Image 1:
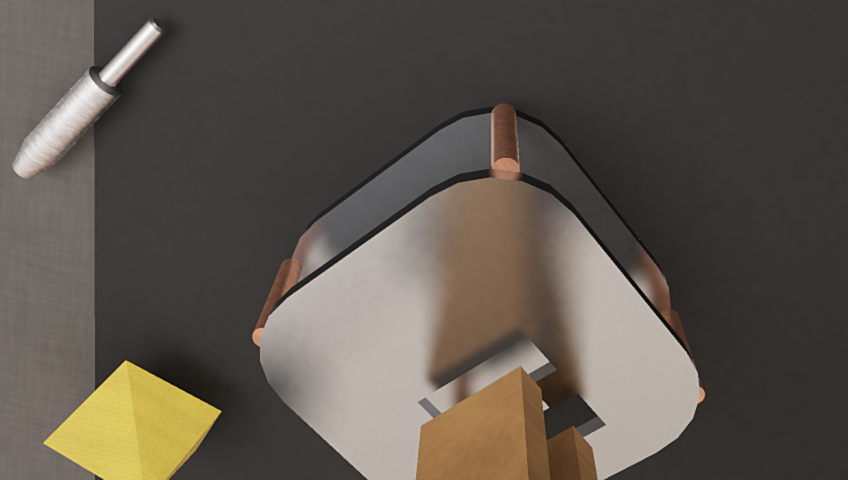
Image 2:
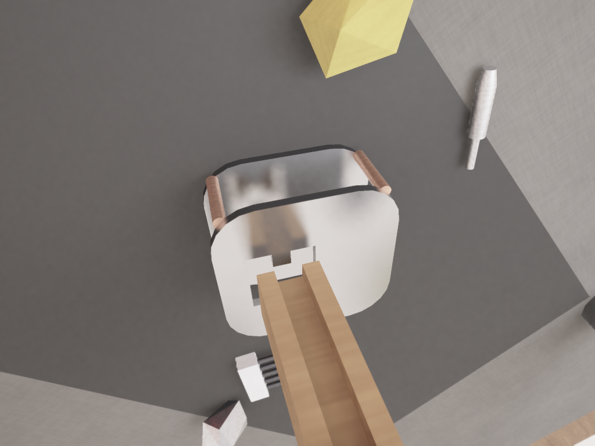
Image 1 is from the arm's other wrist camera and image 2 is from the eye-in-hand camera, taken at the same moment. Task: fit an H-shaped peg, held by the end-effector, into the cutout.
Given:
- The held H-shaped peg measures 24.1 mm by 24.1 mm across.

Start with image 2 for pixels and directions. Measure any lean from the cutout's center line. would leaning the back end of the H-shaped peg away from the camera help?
no

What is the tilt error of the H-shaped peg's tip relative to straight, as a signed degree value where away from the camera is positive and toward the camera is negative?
-2.1°

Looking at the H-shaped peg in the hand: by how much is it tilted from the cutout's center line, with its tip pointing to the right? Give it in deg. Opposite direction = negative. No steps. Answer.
-1.4

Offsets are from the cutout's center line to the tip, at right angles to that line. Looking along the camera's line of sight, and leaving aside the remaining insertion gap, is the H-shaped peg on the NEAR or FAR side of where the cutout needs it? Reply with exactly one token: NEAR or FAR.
NEAR

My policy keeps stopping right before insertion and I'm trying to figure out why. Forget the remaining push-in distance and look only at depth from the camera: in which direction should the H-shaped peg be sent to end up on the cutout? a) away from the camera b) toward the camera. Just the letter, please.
a
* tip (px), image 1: x=506, y=436
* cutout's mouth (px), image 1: x=511, y=413
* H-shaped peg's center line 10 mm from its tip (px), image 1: x=507, y=471
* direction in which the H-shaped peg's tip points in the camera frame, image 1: [0.06, -0.44, 0.89]
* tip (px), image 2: x=289, y=288
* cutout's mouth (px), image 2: x=283, y=277
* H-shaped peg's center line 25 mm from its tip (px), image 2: x=308, y=342
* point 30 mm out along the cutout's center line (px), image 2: x=302, y=338
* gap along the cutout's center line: 7.1 mm
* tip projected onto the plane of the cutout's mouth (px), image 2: x=285, y=275
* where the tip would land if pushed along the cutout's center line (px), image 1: x=506, y=413
